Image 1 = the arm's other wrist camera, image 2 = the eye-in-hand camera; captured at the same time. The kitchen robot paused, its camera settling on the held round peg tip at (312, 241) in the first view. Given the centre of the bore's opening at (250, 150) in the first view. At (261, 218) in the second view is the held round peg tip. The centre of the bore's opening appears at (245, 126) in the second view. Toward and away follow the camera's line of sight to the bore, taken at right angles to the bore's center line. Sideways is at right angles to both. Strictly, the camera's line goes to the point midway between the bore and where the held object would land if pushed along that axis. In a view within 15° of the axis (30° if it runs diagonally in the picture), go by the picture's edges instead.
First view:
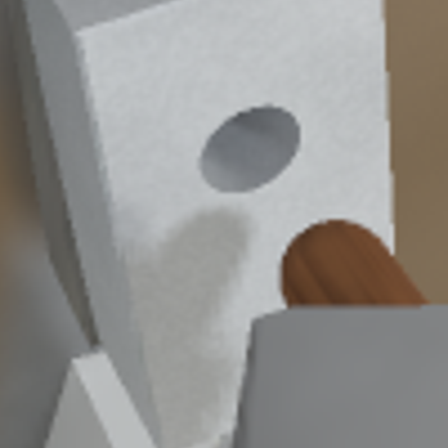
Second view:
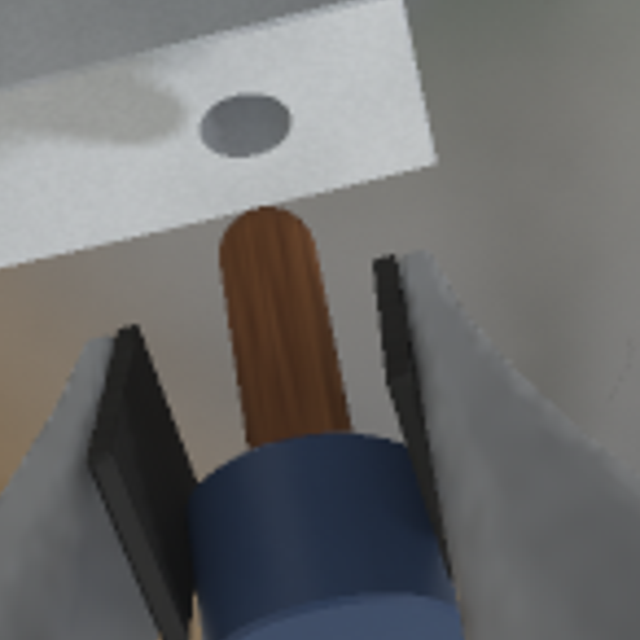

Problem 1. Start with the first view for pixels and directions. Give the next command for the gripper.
It's lined up and straight, so guide it straight in.
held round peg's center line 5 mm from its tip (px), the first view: (341, 283)
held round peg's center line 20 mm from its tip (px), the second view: (293, 399)
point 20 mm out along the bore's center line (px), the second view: (274, 291)
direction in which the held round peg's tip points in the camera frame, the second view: [-0.16, -0.66, 0.73]
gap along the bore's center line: 11.6 mm
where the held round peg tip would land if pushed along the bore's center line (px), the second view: (245, 125)
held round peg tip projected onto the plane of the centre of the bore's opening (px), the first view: (249, 150)
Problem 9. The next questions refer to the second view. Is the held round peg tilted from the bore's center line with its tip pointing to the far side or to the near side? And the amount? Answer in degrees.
0.2 degrees to the far side
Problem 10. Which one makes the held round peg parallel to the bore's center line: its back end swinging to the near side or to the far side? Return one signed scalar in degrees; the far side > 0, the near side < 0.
0.2
